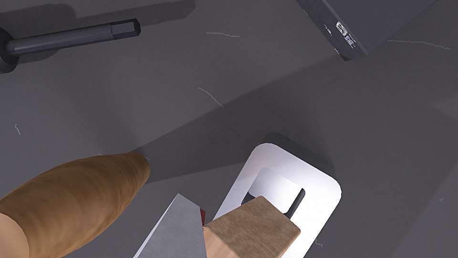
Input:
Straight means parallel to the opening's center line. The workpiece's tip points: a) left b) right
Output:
b
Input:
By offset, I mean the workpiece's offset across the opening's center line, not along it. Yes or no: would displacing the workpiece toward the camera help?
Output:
Yes
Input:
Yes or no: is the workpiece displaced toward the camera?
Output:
No
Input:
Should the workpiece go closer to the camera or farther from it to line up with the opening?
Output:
Closer
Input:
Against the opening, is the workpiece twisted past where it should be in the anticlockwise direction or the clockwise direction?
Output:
clockwise
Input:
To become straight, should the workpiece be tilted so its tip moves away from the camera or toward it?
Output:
It should be tilted so its tip moves toward the camera.
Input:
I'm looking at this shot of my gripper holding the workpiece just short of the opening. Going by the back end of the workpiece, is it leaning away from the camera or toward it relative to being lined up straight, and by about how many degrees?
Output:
Toward the camera, 2.1°
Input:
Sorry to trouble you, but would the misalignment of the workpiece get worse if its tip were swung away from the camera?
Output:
Yes
